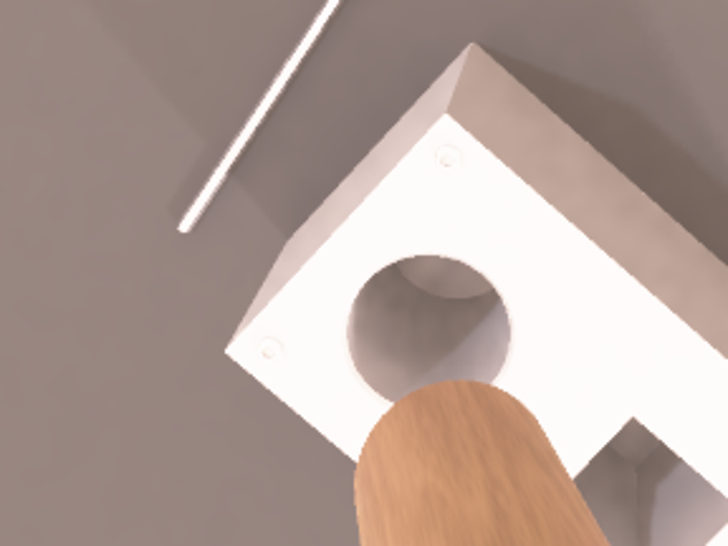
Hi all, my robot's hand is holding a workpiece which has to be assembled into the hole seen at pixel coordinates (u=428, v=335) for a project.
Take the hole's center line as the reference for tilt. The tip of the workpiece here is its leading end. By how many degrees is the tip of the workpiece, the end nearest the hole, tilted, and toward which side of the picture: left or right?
8° to the left
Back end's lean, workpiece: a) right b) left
a
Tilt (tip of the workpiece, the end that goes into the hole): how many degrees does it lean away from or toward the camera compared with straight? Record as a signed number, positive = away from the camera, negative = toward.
12°
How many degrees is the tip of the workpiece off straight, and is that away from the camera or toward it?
12°, away from the camera
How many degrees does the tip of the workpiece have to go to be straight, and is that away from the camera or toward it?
12°, toward the camera
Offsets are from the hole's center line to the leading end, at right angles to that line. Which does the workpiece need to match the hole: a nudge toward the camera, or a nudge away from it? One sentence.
It needs a nudge away from the camera.
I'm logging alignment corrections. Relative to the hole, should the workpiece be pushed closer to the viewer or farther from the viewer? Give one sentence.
It should be pushed farther from the viewer.
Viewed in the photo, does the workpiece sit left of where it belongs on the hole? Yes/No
No
